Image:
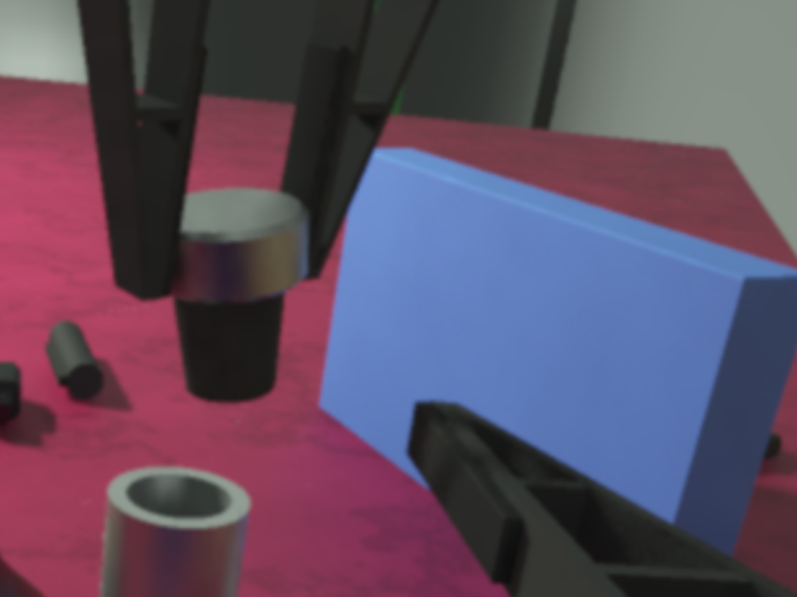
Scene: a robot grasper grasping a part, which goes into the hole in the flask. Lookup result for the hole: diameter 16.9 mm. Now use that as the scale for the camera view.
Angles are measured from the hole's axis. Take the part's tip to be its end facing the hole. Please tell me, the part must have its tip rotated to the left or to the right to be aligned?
To the left.

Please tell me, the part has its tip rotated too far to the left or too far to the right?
Too far to the right.

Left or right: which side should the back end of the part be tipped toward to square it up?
Right

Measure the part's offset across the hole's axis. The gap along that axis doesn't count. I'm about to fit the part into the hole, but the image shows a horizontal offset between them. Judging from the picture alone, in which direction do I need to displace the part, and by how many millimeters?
Left, 6.1 mm.

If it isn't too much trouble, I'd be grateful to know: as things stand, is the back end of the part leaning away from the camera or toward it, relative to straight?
Toward

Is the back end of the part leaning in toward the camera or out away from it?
toward

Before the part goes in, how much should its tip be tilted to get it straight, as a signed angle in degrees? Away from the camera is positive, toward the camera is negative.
-6°

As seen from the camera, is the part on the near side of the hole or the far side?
far
